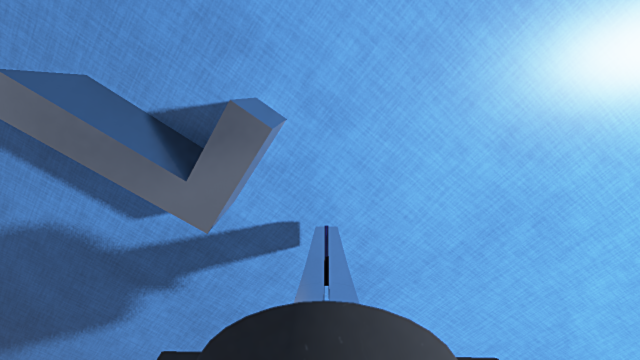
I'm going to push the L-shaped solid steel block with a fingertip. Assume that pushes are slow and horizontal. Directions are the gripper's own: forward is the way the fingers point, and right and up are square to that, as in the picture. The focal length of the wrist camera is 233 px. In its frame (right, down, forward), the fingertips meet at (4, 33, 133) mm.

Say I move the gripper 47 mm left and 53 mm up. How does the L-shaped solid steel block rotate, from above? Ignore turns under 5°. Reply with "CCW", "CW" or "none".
CCW
